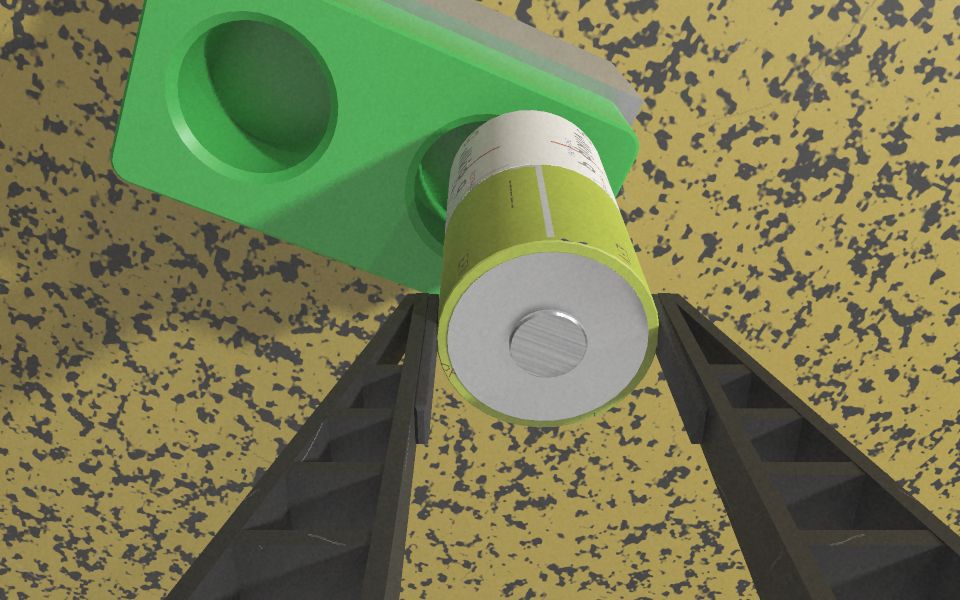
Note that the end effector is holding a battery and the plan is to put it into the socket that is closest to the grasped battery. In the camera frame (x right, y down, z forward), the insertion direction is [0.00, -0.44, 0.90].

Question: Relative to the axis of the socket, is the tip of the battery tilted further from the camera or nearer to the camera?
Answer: nearer

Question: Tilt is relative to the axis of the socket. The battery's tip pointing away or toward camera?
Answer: toward

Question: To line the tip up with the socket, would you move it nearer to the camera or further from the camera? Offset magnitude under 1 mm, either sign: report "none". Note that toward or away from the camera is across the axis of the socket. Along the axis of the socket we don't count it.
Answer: further

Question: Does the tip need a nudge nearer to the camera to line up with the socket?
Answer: no

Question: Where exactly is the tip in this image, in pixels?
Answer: (526, 185)

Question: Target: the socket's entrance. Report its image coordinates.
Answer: (486, 195)

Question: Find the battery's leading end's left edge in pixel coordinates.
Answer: (449, 192)

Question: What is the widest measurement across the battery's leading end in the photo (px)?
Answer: 154

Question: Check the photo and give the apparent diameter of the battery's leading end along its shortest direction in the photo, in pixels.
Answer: 143

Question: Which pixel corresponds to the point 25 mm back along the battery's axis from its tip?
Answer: (533, 236)

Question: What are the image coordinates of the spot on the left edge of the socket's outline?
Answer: (414, 202)

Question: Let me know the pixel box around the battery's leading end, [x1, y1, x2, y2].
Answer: [449, 109, 603, 253]

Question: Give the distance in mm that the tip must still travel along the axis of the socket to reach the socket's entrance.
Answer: 10.7 mm

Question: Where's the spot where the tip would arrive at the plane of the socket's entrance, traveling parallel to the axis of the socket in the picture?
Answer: (523, 170)

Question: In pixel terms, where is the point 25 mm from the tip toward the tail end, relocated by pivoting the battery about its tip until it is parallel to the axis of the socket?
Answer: (533, 227)

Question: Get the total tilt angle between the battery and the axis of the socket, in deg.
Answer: 4
